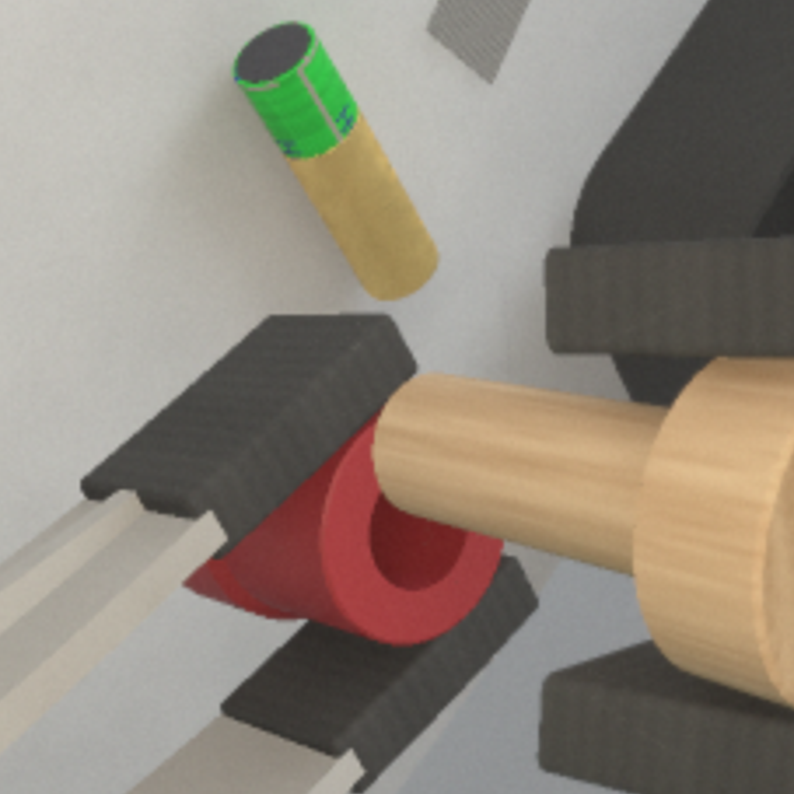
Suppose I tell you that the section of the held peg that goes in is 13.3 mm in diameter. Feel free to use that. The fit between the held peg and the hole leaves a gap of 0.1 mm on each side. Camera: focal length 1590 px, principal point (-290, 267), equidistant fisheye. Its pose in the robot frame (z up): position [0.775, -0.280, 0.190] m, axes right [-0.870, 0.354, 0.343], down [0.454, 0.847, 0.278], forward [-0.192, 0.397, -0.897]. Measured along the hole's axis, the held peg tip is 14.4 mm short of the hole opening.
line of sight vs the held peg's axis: 38°
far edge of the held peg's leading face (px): (462, 449)
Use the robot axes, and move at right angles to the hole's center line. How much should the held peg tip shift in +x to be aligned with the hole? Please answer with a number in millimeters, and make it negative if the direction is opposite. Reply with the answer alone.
-5
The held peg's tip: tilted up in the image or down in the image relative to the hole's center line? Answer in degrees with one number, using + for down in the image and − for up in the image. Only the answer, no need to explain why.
-3
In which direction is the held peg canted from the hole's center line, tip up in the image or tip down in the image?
up
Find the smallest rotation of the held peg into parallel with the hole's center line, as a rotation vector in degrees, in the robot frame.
[3, -1, -1]
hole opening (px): (420, 526)
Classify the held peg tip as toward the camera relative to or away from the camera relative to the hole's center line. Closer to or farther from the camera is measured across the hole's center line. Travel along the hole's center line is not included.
toward
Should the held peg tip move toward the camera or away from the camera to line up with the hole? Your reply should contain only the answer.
away
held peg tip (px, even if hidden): (420, 442)
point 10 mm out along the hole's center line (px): (478, 538)
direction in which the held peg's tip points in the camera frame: [-0.20, -0.03, 0.98]
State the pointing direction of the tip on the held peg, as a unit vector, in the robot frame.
[-0.03, 0.29, -0.96]
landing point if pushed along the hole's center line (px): (336, 431)
